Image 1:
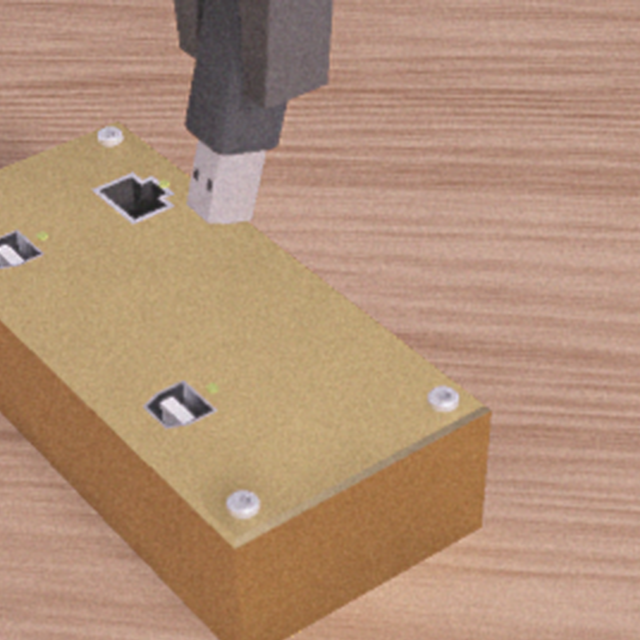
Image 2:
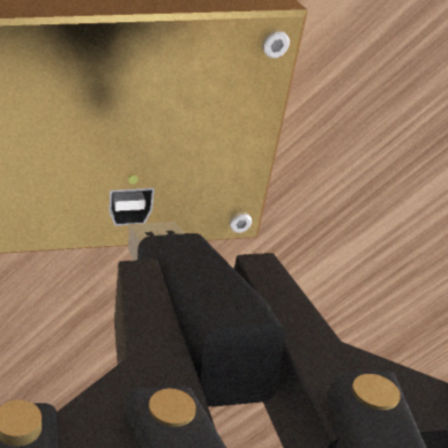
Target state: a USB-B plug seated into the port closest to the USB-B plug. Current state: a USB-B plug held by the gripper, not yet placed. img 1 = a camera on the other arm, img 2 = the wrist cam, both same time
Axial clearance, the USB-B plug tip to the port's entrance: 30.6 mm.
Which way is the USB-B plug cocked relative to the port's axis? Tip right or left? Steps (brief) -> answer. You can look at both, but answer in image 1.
Tip at (216, 211)
20 mm back along its center line: (240, 85)
If it were straight, that would be at (208, 92)
The difference has a component of 32.8 px right
At about 7.06 px/mm, that's 32.8 / 7.06 = 4.6 mm
Its rear end leans asin(4.6 / 20) = 13° that way, so its tip points left
Answer: Left
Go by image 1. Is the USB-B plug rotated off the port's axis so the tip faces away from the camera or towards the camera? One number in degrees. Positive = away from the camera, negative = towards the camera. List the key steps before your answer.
If it were straight, the USB-B plug would be seen about 56° from end-on
It's seen about 63° from end-on
Its rear end leans 63 - 56 = 7° away from the camera, so its tip points towards the camera
Answer: -7
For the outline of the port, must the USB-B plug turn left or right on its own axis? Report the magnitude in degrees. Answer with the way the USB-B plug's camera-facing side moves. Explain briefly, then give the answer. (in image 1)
Across its tip, its midline runs from (196, 214) to (236, 208)
Matched to the port, that would run from (196, 214) to (235, 208)
So it's rolled about 1° left
Answer: Right, 1 degree
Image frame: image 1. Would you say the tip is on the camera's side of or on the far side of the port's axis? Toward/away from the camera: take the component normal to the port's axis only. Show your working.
Image 1: tip at (216, 211), port at (177, 406)
Image 2: tip at (150, 243), port at (131, 207)
Let g be the gap along the axis, d the offset away from image 1's camera, and s the offset to the right in image 1
s ≈ 8.4 mm
In image 1 it looks 28.5 mm out along the axis: 0.76 g + 0.65 d - 0.01 s = 28.5
In image 2 it looks 6.8 mm out along the axis: 0.54 g - 0.65 d - 0.53 s = 6.8
Solving: g = 30.6 mm, d = 8.1 mm
Answer: Far side
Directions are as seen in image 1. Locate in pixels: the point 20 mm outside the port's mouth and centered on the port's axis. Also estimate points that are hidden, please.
(168, 306)
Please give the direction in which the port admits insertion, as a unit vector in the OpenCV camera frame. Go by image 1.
[0.04, 0.69, 0.72]
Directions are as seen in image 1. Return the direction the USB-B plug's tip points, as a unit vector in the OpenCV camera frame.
[-0.18, 0.76, 0.62]
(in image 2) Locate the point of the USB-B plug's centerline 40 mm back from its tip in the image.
(232, 354)
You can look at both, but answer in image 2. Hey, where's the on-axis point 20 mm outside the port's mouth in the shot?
(149, 260)
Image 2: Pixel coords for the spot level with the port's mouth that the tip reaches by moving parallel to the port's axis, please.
(121, 159)
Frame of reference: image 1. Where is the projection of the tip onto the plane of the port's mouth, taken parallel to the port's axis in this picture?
(226, 369)
